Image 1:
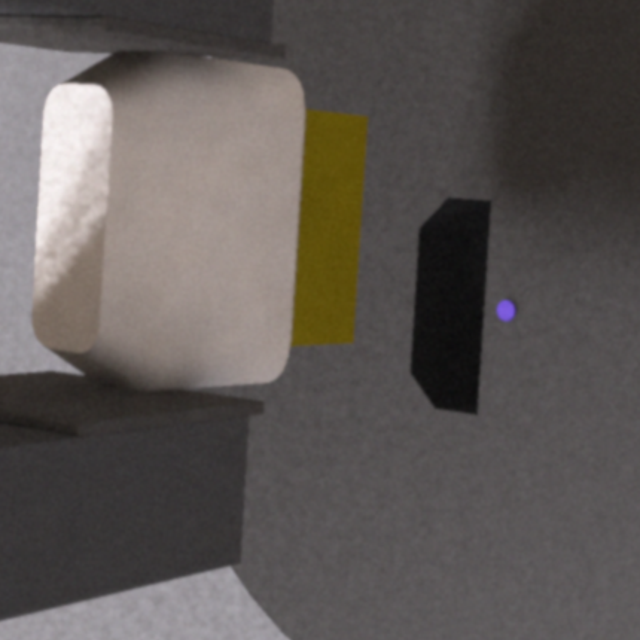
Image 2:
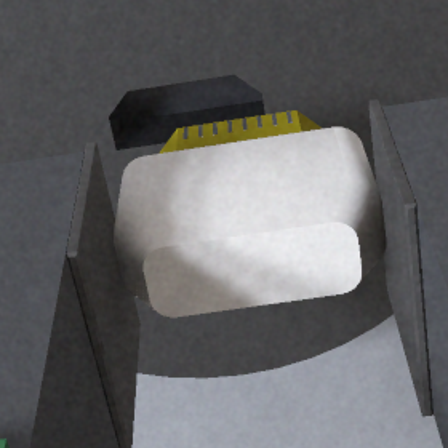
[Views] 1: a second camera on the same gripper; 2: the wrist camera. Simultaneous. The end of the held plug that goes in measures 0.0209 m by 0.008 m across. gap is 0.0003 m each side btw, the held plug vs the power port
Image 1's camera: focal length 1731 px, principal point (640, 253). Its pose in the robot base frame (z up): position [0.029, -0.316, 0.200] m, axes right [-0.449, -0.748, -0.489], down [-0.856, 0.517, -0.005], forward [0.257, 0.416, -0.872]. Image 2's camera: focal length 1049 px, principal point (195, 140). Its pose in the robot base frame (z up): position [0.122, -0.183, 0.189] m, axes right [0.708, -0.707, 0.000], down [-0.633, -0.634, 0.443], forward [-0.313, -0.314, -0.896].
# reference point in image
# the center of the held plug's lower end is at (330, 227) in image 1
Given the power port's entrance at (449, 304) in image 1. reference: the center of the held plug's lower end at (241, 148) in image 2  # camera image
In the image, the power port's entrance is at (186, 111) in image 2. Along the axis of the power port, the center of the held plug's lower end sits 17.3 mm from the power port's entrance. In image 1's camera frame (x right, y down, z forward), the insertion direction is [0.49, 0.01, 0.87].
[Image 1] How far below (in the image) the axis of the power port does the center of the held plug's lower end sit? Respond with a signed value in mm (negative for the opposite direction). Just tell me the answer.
-7.5
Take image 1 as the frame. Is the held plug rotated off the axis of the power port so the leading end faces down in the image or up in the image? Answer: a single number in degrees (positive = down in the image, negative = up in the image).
0
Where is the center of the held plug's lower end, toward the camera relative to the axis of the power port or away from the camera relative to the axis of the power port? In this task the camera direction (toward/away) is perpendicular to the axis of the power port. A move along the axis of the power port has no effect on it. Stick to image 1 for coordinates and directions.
away
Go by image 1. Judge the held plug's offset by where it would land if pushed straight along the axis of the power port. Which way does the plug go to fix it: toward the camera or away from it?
Toward the camera, 1.1 mm.
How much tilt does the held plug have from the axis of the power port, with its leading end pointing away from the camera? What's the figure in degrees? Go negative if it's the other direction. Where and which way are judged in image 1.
-3
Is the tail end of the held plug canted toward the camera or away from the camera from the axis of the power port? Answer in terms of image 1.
away
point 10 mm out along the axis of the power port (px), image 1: (388, 306)
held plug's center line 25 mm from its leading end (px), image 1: (118, 219)
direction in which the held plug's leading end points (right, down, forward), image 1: [0.53, 0.01, 0.85]
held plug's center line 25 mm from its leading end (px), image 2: (250, 247)
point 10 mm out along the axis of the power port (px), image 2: (185, 143)
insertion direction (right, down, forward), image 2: [0.00, -0.44, 0.90]
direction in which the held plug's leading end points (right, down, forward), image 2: [0.00, -0.39, 0.92]
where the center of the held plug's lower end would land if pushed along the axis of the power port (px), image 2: (236, 91)
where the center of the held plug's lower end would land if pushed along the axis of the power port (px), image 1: (439, 230)
